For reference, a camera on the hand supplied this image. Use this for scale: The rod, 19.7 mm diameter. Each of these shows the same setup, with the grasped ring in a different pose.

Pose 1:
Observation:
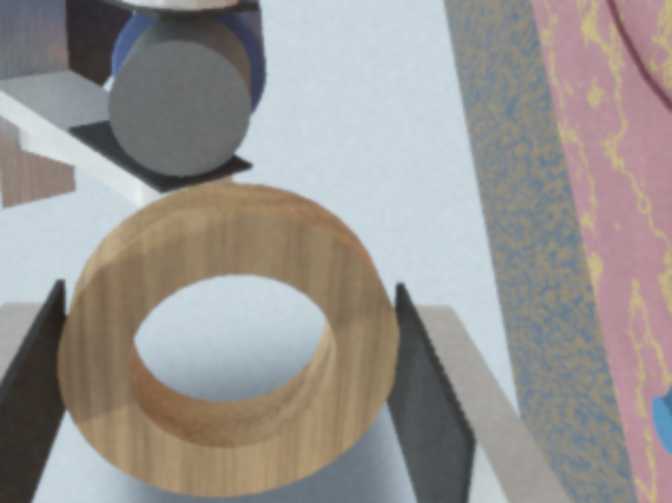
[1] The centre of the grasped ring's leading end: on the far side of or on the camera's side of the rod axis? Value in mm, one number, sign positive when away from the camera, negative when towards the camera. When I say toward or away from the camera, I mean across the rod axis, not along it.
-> +23

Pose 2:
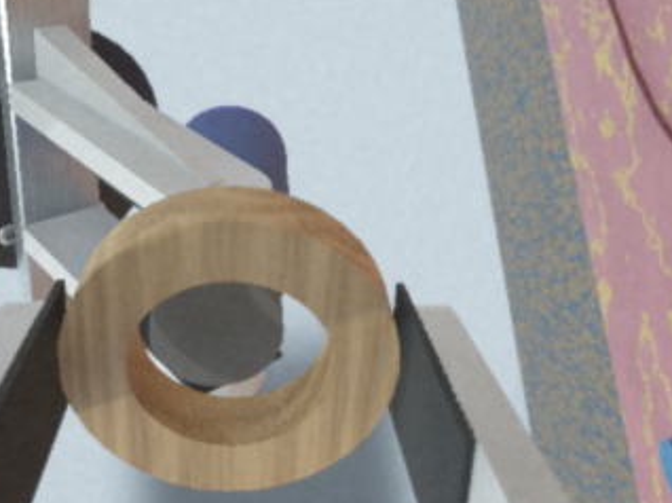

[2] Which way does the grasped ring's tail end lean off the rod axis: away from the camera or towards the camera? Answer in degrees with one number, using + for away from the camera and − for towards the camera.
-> +2.1

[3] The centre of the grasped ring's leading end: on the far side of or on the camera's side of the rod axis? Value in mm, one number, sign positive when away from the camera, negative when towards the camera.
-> -8
